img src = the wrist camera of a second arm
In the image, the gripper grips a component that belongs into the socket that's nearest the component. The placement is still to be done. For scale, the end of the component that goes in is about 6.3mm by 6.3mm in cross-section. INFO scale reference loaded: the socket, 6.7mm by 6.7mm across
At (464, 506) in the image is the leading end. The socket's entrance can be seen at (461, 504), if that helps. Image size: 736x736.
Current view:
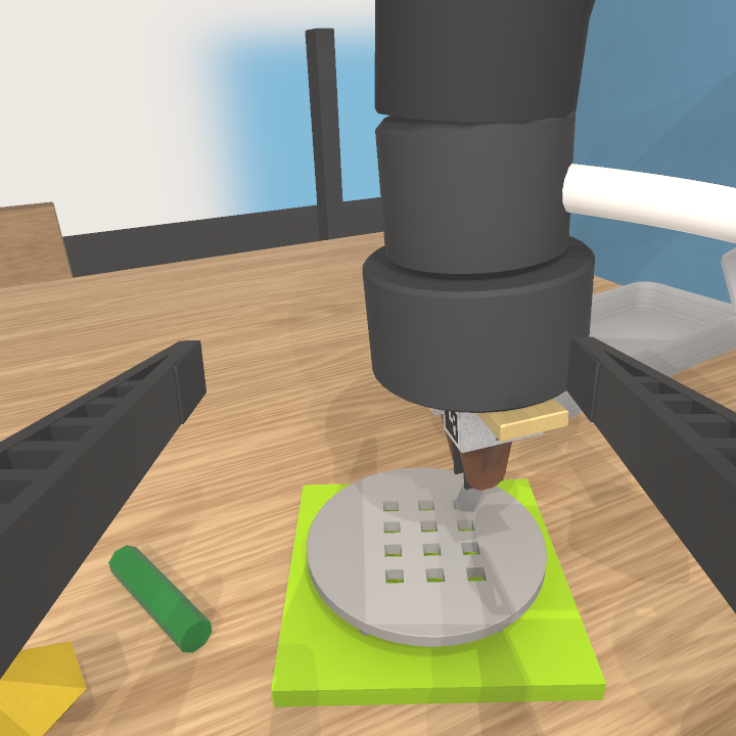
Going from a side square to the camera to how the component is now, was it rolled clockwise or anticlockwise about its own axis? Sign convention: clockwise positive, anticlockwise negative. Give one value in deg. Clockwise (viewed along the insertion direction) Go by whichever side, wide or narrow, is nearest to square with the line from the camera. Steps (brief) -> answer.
Across its leading end, its midline runs from (458, 505) to (471, 506)
Square to the camera, that would run from (457, 502) to (471, 509)
So it's rolled about 33° anticlockwise
Answer: -33
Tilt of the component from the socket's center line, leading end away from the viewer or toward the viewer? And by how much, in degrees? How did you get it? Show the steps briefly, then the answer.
Leading end at (464, 506)
10 mm back along its center line: (472, 488)
If it were straight, that would be at (465, 487)
The difference has a component of 0.0 px away from the viewer
At about 1.49 px/mm, that's 0.0 / 1.49 = 0.0 mm
Its top leans asin(0.0 / 10) = 0° that way
Answer: 0°
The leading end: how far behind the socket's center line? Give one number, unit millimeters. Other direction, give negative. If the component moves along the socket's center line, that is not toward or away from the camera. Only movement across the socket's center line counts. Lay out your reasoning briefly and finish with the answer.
Leading end at (464, 506), socket at (461, 504)
Gap along the axis ≈ 2.3 mm
Pushed straight in, it lands at (464, 510)
Its miss has a component of 6.0 px toward the viewer
Scale that way ≈ 1.51 px/mm
Offset = 6.0 / 1.51 = 4.0 mm
Answer: -4.0
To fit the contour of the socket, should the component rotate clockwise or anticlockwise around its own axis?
Clockwise
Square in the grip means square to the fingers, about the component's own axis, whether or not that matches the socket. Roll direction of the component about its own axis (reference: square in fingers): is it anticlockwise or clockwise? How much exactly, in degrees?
Clockwise, 4°
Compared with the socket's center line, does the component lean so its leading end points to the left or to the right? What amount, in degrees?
Left, 17°
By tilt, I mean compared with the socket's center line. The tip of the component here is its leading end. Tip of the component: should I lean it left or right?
Right.
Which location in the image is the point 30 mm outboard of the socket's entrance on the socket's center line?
(463, 446)
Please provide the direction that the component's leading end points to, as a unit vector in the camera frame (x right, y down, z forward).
[-0.25, 0.84, 0.47]
